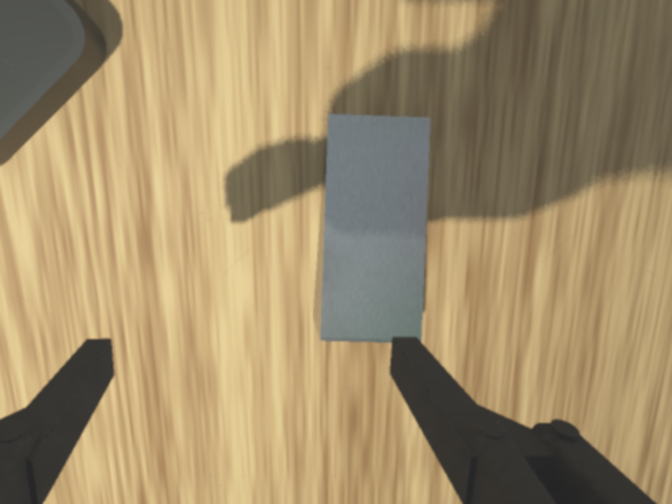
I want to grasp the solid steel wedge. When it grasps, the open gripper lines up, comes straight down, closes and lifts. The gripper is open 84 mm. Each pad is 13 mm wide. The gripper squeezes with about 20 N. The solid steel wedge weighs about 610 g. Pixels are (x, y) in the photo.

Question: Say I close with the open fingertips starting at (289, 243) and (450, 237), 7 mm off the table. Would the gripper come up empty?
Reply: No
